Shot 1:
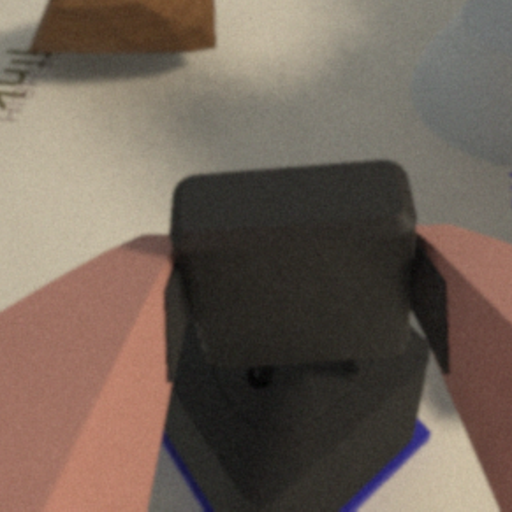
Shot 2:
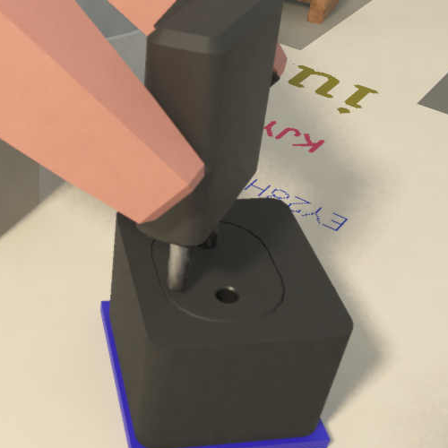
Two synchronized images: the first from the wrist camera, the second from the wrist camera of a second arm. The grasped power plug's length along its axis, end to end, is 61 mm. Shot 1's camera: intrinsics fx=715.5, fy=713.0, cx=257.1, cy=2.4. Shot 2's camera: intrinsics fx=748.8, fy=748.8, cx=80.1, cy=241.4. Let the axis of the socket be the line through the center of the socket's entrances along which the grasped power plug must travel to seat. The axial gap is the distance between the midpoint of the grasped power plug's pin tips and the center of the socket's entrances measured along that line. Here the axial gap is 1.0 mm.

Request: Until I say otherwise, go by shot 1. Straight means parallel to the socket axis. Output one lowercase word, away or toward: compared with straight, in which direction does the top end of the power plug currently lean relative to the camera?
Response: toward

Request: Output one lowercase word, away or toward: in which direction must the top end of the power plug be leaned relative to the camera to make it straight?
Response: away

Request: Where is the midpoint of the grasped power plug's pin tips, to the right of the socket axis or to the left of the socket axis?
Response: Right

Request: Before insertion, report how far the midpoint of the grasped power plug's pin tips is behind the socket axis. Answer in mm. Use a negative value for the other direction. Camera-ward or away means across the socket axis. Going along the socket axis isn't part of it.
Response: -4.7

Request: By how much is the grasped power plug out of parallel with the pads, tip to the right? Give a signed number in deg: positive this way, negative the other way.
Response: 4

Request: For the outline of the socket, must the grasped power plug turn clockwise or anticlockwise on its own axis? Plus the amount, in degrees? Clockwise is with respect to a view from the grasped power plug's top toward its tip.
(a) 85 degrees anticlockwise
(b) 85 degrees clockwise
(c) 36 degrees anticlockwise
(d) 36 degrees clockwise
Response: c

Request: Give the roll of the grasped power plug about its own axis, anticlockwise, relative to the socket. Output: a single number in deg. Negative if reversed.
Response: -36

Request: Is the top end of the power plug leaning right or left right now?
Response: Left

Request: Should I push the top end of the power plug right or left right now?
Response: Right
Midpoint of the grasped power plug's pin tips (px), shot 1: (309, 368)
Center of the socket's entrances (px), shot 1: (293, 349)
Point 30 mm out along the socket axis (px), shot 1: (293, 266)
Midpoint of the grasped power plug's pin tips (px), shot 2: (192, 264)
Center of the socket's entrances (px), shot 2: (216, 266)
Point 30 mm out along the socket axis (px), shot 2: (236, 160)
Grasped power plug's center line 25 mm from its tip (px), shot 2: (202, 170)
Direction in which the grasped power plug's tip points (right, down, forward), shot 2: [-0.01, 0.82, 0.57]
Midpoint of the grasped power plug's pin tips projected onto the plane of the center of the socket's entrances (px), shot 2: (191, 267)
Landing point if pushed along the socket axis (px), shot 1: (309, 370)

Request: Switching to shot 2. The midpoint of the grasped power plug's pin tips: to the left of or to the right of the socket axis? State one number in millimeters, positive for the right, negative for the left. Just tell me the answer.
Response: -5.6

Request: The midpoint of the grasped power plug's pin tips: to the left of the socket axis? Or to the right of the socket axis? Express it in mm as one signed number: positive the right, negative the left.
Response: -5.6
